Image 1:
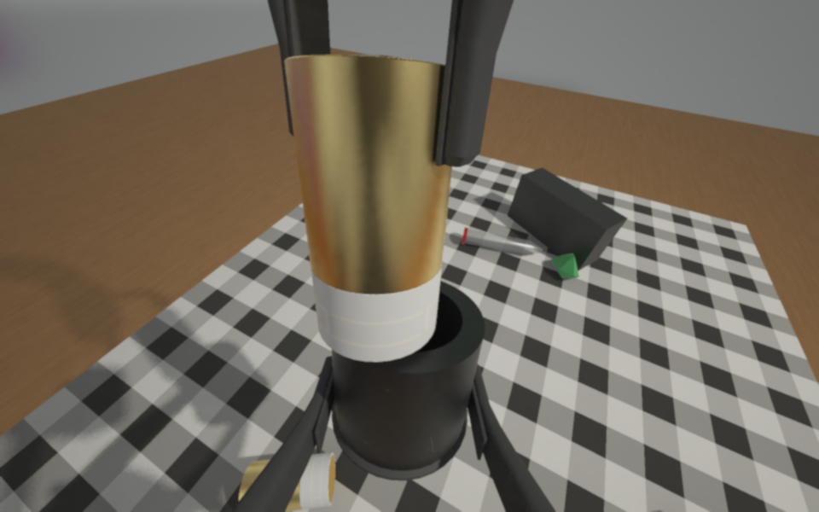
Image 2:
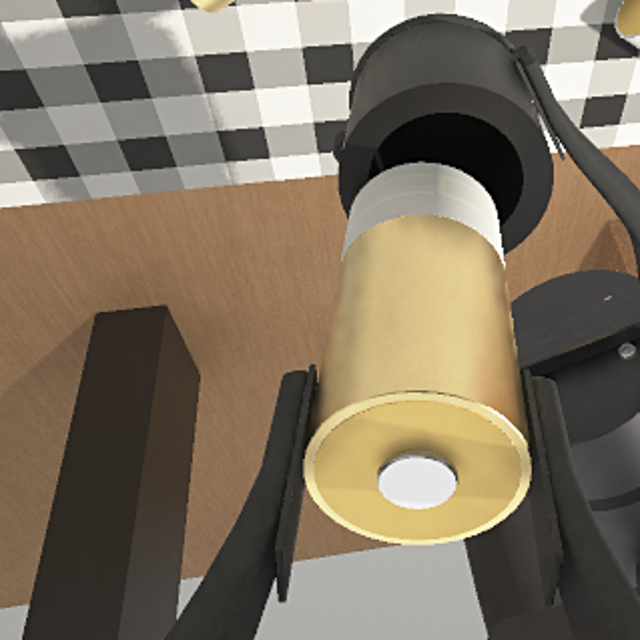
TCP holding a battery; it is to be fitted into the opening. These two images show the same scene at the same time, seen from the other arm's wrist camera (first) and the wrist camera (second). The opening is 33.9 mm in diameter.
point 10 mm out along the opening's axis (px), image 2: (447, 207)

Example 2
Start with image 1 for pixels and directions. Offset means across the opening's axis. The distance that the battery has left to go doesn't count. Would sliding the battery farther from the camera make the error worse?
No
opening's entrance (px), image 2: (445, 183)

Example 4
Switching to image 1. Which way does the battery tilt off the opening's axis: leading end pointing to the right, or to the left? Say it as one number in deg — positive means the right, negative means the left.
+1
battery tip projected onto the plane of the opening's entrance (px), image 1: (377, 324)
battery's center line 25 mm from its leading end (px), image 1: (377, 238)
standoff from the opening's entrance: 2 mm
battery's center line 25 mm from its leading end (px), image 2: (421, 303)
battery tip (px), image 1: (378, 318)
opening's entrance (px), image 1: (408, 312)
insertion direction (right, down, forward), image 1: [-0.07, 0.89, 0.45]
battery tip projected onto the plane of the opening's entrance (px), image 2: (423, 220)

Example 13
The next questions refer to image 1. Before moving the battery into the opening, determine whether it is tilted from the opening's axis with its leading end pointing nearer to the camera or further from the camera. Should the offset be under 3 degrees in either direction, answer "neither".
neither
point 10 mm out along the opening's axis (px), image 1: (410, 284)
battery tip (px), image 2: (423, 226)

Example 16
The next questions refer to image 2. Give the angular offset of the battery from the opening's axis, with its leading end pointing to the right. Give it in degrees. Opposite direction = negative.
+1

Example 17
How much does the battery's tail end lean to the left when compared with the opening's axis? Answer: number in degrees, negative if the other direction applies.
+1
